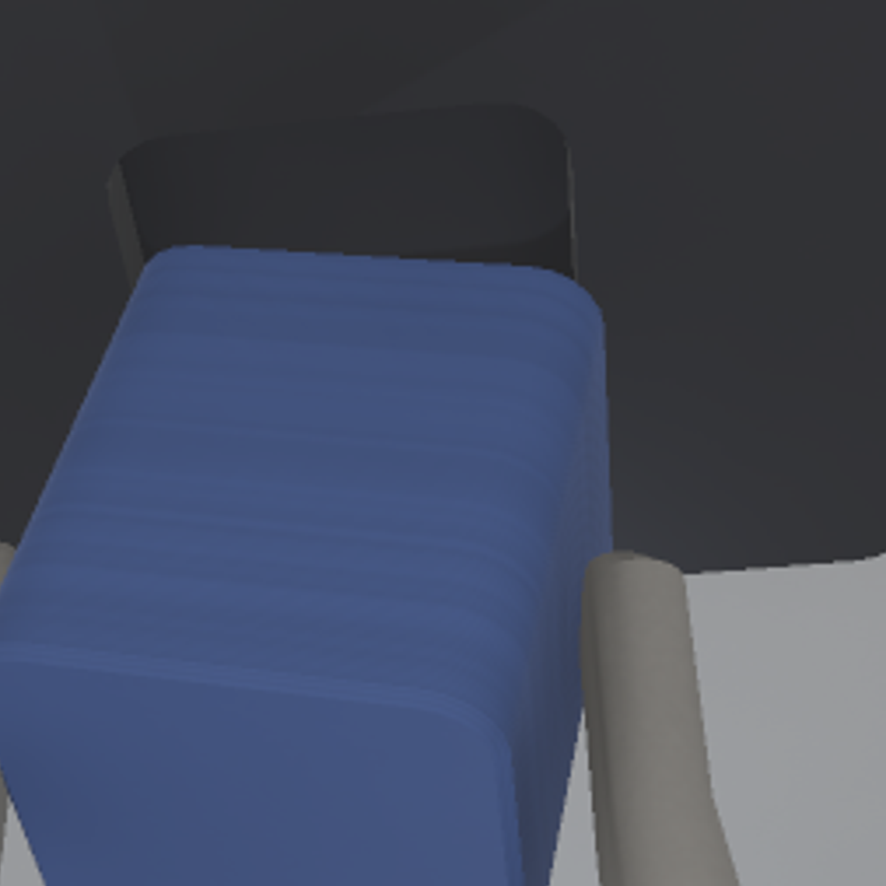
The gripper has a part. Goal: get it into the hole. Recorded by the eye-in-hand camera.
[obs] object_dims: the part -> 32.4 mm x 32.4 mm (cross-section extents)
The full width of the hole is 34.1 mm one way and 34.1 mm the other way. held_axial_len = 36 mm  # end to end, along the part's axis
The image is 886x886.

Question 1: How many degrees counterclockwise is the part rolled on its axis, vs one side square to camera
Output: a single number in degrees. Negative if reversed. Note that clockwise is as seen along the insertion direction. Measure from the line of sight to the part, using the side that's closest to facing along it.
+18

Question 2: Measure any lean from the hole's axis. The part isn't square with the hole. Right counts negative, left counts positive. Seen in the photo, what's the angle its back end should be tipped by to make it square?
-13°

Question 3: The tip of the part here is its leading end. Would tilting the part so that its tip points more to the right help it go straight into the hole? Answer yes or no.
no

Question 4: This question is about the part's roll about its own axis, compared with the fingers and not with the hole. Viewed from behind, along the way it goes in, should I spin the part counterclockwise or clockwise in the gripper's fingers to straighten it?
clockwise

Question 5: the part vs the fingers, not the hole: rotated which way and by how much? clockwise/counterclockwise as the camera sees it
counterclockwise, 8°
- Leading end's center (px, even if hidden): (385, 421)
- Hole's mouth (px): (355, 298)
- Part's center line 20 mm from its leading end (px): (319, 634)
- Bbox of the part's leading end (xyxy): [143, 243, 605, 583]
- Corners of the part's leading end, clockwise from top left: (143, 243), (592, 271), (605, 583), (215, 544)
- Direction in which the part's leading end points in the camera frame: [0.24, -0.71, 0.66]
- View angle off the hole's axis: 41 deg
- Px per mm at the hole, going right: 13.0
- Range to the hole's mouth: 16.0 cm
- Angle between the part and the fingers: 14 deg
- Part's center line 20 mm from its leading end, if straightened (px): (390, 636)
